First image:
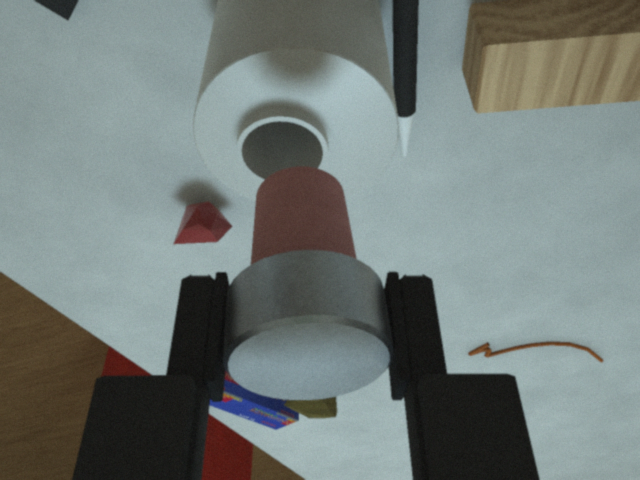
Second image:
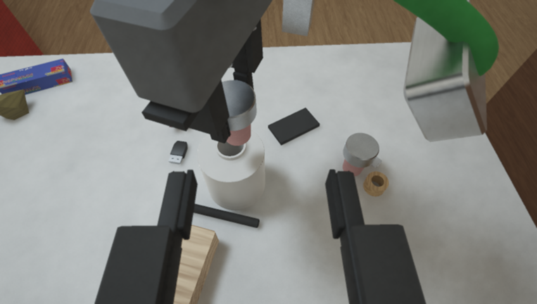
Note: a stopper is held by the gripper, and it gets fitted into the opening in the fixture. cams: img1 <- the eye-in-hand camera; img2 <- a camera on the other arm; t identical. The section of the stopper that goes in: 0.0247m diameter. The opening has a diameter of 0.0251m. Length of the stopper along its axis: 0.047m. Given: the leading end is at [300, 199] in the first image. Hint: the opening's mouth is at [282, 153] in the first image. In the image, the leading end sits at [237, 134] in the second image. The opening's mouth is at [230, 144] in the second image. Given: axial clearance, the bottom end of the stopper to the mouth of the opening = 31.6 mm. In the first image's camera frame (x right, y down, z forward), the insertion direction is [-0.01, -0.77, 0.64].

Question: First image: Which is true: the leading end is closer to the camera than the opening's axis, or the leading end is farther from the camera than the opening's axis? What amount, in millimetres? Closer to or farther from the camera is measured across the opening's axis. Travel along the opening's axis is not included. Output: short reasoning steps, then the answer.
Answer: The first image: leading end at [300, 199], opening at [282, 153]
The second image: leading end at [237, 134], opening at [230, 144]
Let g be the gap along the axis, d the offset away from the first image's camera, and s the offset to the right in the first image
s ≈ 5.4 mm
In the first image it looks 11.2 mm out along the axis: 0.66 g + 0.75 d - 0.02 s = 11.2
In the second image it looks 7.3 mm across the axis (right is positive): -0.81 d - 0.58 s = 7.3
Solving: g = 31.8 mm, d = -12.9 mm
=> 12.9 mm closer
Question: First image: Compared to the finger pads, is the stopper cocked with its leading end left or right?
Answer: Left
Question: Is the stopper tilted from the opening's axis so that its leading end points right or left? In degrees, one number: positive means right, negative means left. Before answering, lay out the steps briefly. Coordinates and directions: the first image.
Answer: Leading end at [300, 199]
30 mm back along its center line: [305, 296]
If it were straight, that would be at [298, 296]
The difference has a component of 6.6 px right
At about 4.51 px/mm, that's 6.6 / 4.51 = 1.5 mm
Its tail end leans asin(1.5 / 30) = 3° that way, so its leading end points left
=> -3
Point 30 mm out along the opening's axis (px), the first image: [279, 226]
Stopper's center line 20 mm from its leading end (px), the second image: [235, 120]
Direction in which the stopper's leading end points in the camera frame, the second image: [0.01, 0.49, 0.87]
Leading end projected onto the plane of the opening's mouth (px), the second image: [240, 154]
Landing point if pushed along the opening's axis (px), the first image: [301, 121]
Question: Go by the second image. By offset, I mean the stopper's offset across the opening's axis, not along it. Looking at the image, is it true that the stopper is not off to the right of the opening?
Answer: No
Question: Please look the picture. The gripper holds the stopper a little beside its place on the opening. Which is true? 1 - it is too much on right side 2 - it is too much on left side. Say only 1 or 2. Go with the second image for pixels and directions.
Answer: 1
